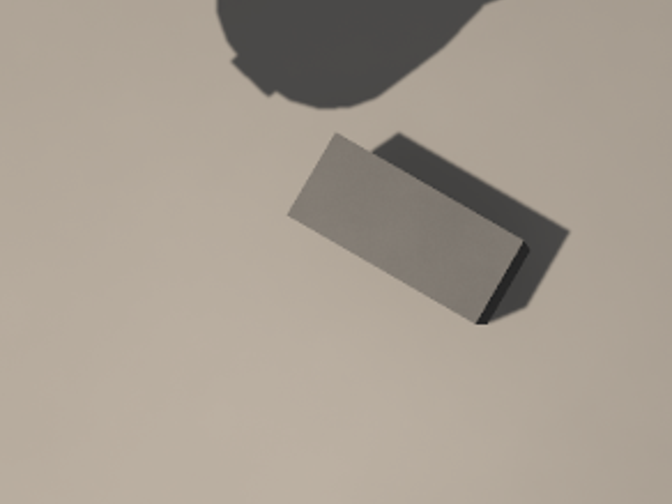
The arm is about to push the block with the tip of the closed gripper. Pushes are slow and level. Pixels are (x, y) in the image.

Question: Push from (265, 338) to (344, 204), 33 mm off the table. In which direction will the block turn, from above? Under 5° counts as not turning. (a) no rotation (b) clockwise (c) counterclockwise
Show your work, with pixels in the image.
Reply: In the image, it goes mostly up.
The center of mass is at (416, 233). Projected to the push's height, it's at (409, 229).
The push's line passes left of the center of mass.
Pushing up, left of the center of mass, turns it clockwise.
Answer: b
